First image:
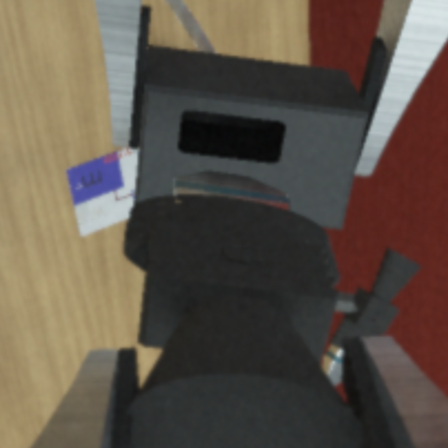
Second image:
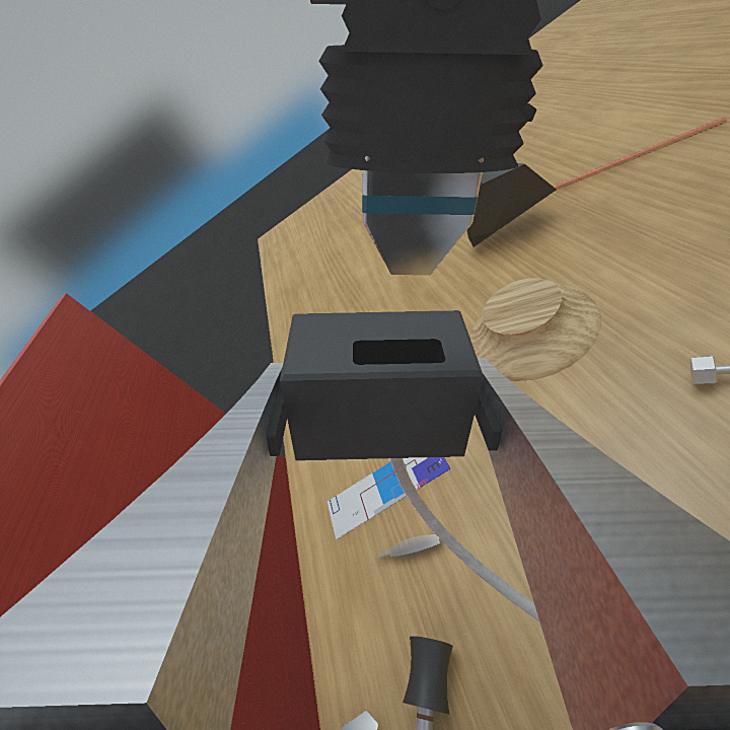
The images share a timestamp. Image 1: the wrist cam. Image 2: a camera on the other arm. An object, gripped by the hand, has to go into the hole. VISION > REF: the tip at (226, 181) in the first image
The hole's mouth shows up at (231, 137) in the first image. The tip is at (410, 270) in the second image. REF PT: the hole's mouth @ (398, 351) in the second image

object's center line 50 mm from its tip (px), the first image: (235, 299)
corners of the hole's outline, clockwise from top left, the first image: (181, 108), (287, 121), (279, 164), (176, 152)
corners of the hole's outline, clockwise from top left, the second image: (352, 340), (440, 338), (446, 362), (352, 365)
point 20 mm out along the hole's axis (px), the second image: (401, 281)
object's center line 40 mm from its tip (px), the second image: (432, 44)
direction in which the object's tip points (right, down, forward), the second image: [-0.01, 0.74, 0.68]
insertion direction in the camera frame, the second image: [0.01, 0.76, 0.65]
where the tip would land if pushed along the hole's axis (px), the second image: (405, 347)
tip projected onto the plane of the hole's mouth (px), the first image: (222, 142)
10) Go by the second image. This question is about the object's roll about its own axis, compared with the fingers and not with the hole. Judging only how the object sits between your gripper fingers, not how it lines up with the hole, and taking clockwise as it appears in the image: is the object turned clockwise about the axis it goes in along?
Yes
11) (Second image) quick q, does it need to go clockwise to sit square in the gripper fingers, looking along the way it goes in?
no
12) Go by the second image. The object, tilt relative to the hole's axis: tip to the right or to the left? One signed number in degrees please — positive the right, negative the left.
-1.6
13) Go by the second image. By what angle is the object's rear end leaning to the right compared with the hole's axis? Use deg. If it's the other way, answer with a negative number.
+1.6
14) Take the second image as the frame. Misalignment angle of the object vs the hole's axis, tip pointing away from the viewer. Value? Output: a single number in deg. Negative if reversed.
+1.7
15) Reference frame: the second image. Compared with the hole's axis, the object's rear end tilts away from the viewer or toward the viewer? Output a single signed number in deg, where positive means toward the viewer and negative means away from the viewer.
+1.7
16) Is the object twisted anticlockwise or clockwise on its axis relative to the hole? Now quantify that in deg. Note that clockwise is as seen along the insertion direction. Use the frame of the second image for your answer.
clockwise, 1.3°
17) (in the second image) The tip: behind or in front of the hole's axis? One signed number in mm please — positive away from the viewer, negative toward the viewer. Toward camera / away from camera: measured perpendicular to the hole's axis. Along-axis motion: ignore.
+2
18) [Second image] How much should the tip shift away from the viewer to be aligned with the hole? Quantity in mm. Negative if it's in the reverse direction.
-2
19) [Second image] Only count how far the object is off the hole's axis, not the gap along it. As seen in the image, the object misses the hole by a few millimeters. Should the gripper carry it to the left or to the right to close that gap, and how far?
To the left, 2 mm
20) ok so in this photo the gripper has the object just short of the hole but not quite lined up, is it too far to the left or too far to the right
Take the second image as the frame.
too far to the right
